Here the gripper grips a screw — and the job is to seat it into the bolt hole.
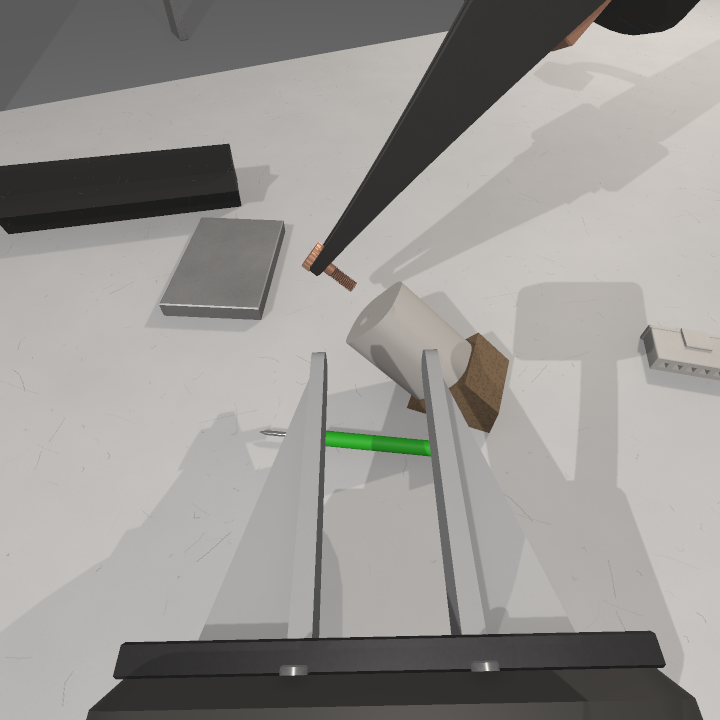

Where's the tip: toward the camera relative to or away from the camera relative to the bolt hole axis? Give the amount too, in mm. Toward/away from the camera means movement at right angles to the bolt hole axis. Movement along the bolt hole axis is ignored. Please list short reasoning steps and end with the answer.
Tip at (353, 287), bolt hole at (364, 320)
Gap along the axis ≈ 11.3 mm
Pushed straight in, it lands at (373, 304)
Its miss has a component of 3.3 px away from the camera
Scale that way ≈ 0.58 px/mm
Offset = 3.3 / 0.58 = 5.7 mm
Final answer: 5.7 mm away
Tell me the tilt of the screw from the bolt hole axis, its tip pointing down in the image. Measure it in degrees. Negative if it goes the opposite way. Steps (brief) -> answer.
Tip at (353, 287)
20 mm back along its center line: (314, 257)
If it were straight, that would be at (316, 255)
The difference has a component of 2.5 px down in the image
At about 2.48 px/mm, that's 2.5 / 2.48 = 1.0 mm
Its tail end leans asin(1.0 / 20) = 3° that way, so its tip points up in the image
Final answer: -3
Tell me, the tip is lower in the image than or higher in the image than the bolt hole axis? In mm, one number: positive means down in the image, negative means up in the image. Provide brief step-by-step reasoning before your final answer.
Tip at (353, 287), bolt hole at (364, 320)
Gap along the axis ≈ 11.3 mm
Pushed straight in, it lands at (373, 304)
Its miss has a component of 18.4 px up in the image
Scale that way ≈ 2.39 px/mm
Offset = 18.4 / 2.39 = 7.7 mm
Final answer: -7.7
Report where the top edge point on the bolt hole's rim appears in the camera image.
(368, 315)
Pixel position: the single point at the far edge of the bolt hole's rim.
(363, 319)
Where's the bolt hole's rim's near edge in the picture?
(365, 321)
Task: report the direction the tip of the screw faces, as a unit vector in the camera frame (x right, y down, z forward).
[0.78, 0.56, 0.28]
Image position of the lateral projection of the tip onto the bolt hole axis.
(343, 303)
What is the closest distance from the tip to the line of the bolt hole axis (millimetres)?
9.6
